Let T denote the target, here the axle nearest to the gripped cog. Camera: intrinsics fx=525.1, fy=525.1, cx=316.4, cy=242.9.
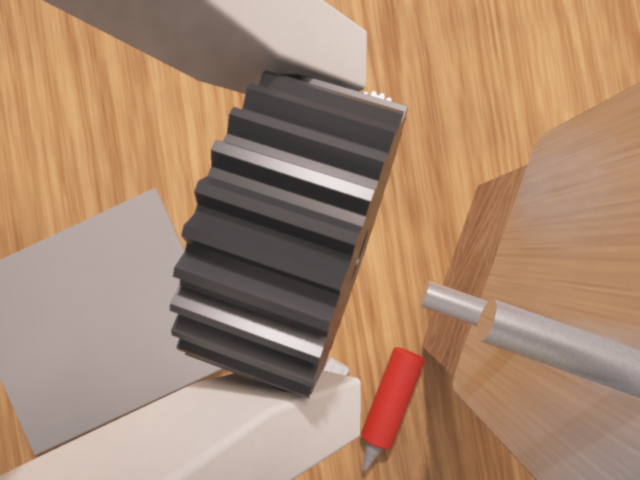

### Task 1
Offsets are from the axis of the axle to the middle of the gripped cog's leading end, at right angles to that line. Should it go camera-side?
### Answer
No.

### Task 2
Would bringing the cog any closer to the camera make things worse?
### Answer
Yes

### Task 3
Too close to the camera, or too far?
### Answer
Too close.

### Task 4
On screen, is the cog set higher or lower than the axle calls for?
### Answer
higher

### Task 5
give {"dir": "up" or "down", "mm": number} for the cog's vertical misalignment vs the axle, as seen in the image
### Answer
{"dir": "up", "mm": 2.9}

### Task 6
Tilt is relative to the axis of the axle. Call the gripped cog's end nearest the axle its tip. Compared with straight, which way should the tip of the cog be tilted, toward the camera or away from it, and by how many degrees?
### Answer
Away from the camera, 5.8°
